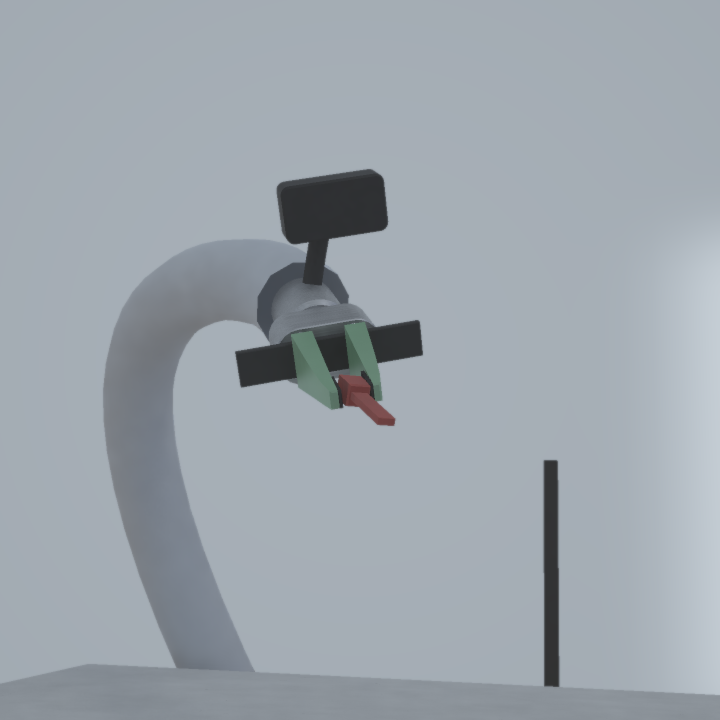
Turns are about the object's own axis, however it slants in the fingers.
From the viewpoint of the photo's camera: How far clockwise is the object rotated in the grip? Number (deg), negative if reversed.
16
